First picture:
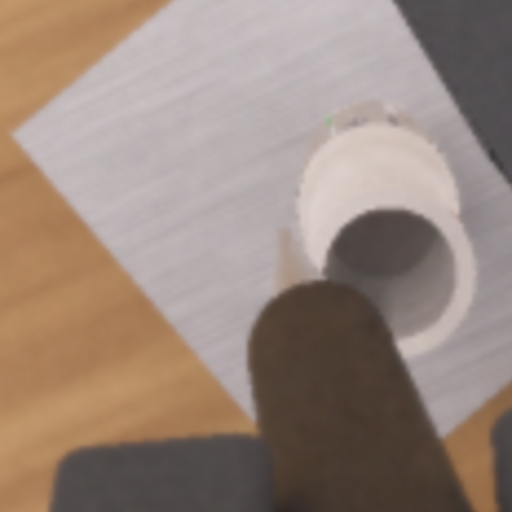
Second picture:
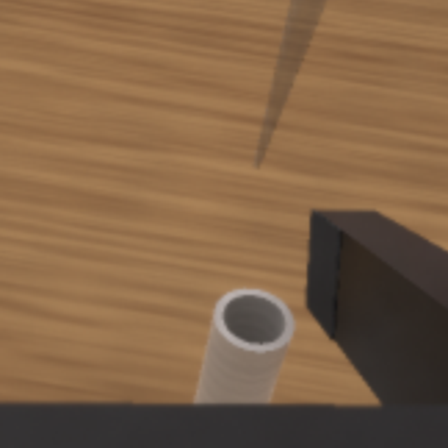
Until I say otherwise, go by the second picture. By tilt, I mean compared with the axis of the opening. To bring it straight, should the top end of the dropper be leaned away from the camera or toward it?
Lean it 4 degrees away from the camera.
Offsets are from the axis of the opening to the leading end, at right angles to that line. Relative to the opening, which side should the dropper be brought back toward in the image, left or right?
Right
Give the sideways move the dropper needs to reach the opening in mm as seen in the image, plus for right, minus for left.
+6.7 mm
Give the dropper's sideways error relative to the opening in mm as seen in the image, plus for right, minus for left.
-6.7 mm
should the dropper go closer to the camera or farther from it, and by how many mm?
closer to the camera, 9.7 mm
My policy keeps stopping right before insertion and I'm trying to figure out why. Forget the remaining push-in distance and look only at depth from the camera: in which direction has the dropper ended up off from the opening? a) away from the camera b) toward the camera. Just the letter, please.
a
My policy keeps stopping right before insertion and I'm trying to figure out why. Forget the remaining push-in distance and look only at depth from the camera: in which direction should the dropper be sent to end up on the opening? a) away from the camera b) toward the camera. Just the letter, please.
b
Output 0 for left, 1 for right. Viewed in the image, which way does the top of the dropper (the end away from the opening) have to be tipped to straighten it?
0
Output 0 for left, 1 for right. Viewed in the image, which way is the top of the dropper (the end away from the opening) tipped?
1
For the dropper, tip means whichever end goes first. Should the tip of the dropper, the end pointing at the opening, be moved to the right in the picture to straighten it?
Yes
